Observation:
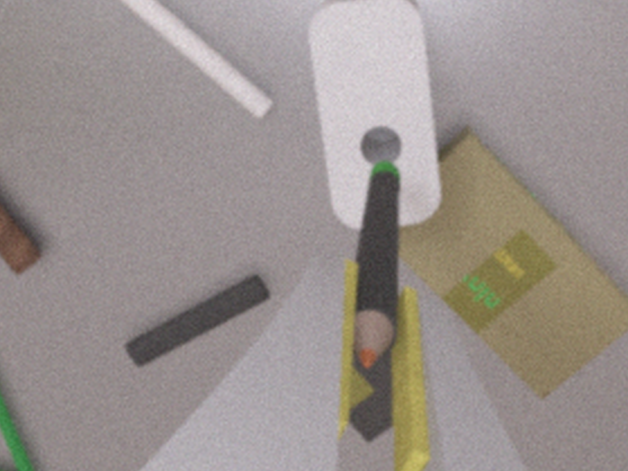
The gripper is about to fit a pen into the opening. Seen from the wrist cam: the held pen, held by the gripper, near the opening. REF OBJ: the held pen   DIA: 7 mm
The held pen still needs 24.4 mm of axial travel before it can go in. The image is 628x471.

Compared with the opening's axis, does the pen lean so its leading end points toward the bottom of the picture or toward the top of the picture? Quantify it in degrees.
Down, 5°

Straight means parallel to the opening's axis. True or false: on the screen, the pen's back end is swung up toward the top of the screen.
True

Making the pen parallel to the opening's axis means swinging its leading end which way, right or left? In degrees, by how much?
Left, 1°

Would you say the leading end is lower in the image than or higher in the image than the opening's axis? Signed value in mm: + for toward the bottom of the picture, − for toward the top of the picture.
0.5
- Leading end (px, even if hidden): (385, 175)
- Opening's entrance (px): (381, 146)
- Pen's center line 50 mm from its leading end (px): (379, 231)
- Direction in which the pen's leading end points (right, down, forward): [0.02, -0.19, 0.98]
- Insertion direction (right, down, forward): [0.00, -0.27, 0.96]
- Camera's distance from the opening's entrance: 24.6 cm
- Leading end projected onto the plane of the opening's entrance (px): (385, 148)
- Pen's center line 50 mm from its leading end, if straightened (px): (384, 253)
